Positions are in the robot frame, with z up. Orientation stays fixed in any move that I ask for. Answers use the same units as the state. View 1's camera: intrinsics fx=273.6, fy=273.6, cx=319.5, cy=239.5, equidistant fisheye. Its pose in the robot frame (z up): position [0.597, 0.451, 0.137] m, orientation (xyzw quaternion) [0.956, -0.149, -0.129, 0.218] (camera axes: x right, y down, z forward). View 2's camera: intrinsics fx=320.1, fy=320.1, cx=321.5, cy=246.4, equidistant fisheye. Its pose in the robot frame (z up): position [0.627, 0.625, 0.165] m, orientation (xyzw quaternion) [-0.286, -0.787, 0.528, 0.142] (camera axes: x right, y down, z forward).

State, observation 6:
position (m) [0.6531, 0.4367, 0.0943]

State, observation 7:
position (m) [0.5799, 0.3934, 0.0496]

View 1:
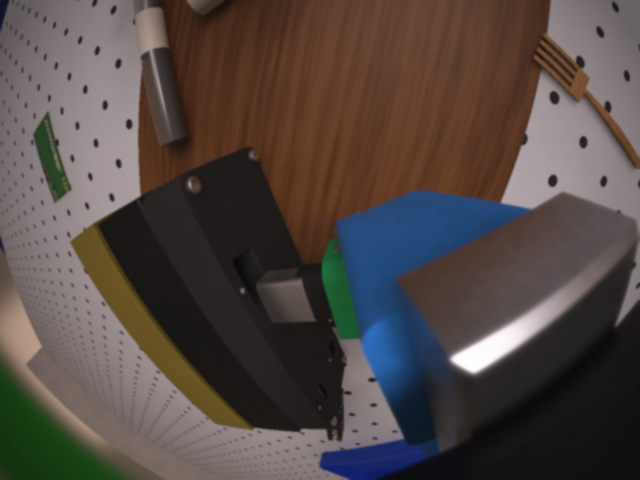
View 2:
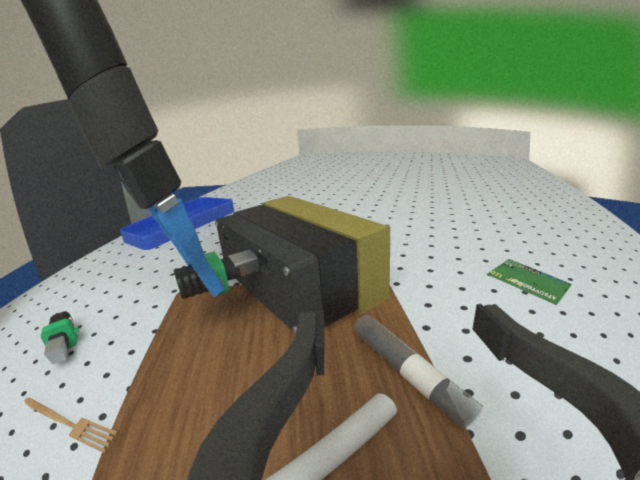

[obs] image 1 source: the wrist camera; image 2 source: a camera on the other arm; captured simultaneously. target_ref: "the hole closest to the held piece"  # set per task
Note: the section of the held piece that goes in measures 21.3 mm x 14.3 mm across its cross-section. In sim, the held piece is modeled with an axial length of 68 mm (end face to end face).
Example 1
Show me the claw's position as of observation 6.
[0.6531, 0.4367, 0.0943]

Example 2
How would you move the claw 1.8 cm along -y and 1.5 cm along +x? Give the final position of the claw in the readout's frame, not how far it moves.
[0.5949, 0.3754, 0.0496]
